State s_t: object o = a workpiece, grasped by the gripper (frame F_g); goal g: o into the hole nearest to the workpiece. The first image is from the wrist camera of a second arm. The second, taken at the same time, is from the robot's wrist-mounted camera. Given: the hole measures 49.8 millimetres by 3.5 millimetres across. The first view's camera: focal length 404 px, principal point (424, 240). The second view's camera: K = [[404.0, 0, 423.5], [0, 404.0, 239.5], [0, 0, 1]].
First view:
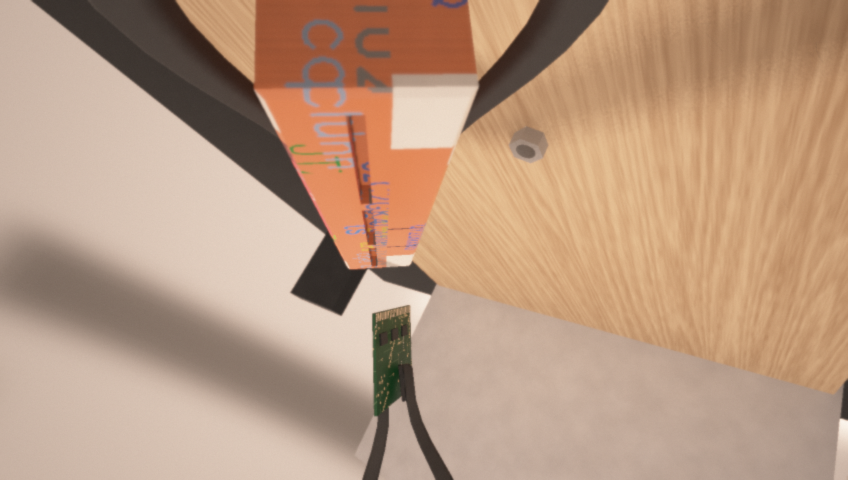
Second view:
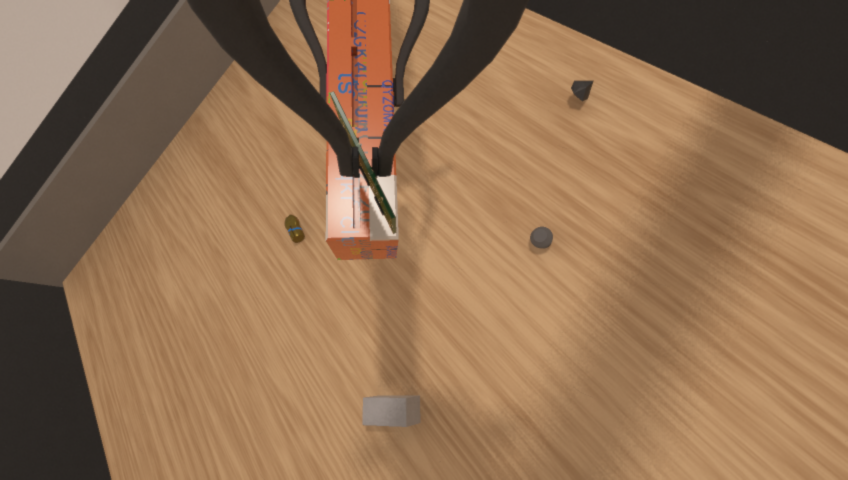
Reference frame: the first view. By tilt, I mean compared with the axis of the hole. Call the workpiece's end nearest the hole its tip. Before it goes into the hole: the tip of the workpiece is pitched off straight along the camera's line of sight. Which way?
Toward the lens
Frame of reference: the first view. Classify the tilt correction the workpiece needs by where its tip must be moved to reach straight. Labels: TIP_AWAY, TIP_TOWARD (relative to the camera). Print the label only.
TIP_AWAY
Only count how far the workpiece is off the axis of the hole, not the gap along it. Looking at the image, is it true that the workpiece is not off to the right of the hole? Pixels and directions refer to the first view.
No
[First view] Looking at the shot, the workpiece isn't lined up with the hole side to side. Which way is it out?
Right
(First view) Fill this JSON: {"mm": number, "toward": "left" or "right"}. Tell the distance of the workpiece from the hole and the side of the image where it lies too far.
{"mm": 8, "toward": "right"}
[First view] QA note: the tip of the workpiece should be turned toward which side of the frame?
Left
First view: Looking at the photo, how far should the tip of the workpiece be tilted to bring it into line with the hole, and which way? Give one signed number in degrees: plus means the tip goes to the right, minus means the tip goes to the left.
-2°
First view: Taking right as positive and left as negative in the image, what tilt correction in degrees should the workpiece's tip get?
-2°
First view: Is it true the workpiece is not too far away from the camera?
No
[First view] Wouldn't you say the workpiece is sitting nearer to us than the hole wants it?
No
